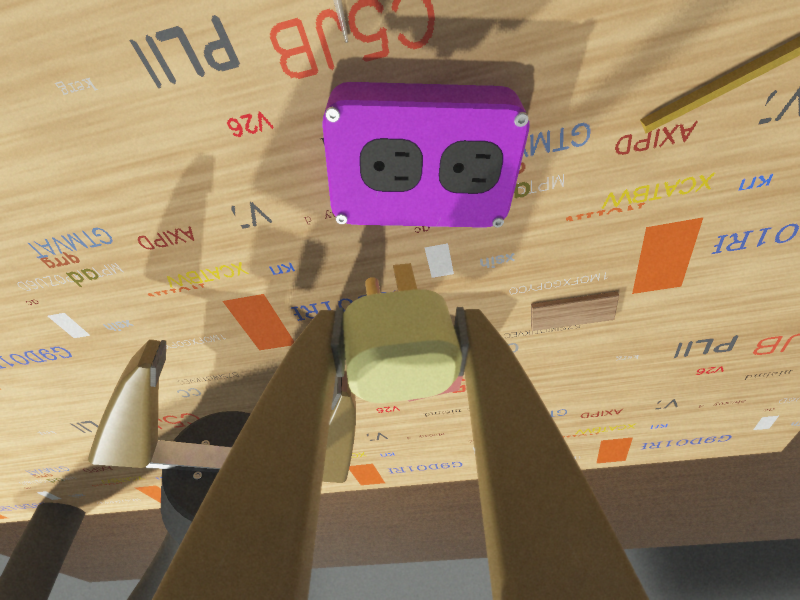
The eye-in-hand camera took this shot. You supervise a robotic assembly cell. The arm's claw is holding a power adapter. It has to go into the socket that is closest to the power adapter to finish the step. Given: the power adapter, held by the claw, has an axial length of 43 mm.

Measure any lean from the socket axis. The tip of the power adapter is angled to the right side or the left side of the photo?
It is angled to the left side.
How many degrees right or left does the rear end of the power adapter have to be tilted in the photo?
8° left.
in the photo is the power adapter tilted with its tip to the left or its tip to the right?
left
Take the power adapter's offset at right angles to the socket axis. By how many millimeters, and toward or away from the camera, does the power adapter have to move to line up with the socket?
2 mm toward the camera.
